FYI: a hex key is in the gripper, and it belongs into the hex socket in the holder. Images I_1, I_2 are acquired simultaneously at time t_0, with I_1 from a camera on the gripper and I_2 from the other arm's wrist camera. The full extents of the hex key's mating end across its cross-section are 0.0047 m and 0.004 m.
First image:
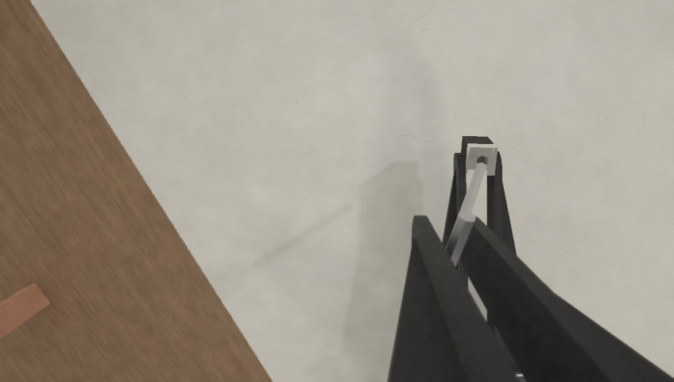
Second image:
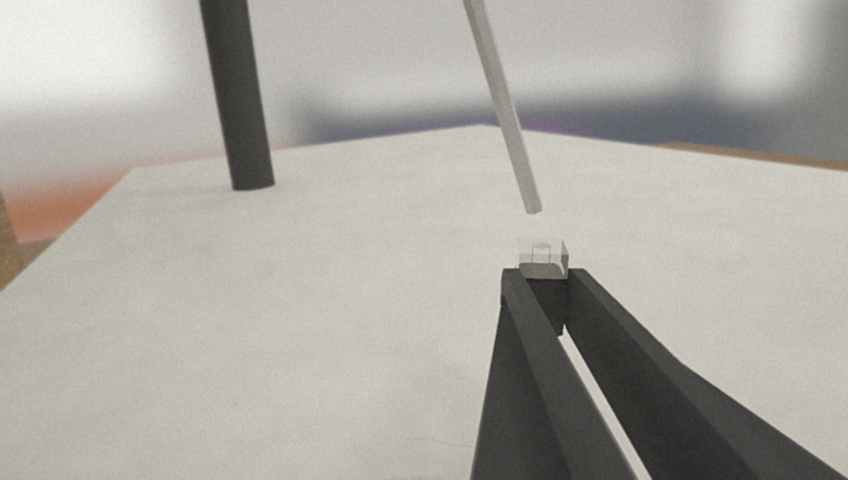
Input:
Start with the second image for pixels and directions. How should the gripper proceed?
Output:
Swing the hex key's tail end 17 deg right and 13 deg to the far side, pivoting on its tip. Turn it 12 deg counterclockwise, as seen from its tail end. Move the hex key 2.2 mm right. Then push it straight in.
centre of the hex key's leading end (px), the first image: (481, 166)
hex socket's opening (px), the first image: (482, 161)
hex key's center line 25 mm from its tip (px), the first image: (471, 195)
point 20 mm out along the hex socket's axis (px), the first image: (491, 175)
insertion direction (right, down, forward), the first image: [0.10, -0.34, 0.93]
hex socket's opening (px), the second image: (541, 245)
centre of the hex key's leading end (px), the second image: (534, 210)
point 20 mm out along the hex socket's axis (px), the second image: (545, 169)
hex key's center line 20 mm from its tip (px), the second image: (513, 139)
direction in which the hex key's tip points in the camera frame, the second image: [0.33, 0.84, 0.43]
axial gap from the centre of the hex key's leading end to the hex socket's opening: 9.2 mm
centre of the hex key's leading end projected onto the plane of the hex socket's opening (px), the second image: (533, 244)
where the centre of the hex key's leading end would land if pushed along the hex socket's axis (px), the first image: (477, 160)
